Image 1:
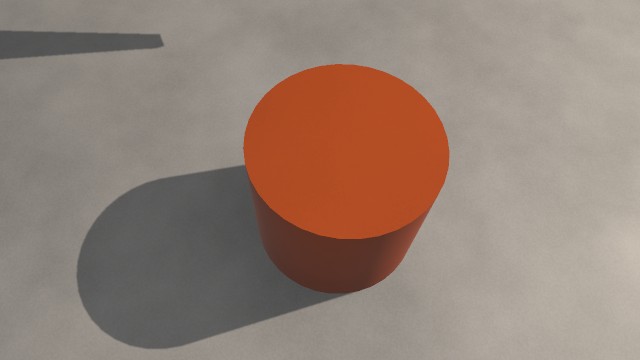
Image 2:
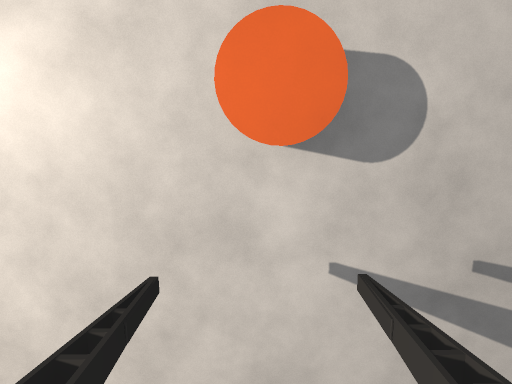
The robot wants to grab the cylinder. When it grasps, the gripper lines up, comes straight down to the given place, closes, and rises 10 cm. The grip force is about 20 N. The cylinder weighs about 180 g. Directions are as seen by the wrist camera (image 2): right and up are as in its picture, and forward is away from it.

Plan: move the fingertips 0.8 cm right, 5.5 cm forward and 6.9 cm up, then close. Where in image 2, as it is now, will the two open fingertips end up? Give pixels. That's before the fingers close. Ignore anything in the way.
[199, 147] and [340, 145]

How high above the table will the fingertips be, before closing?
2.3 cm

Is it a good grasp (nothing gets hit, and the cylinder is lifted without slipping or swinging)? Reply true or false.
false
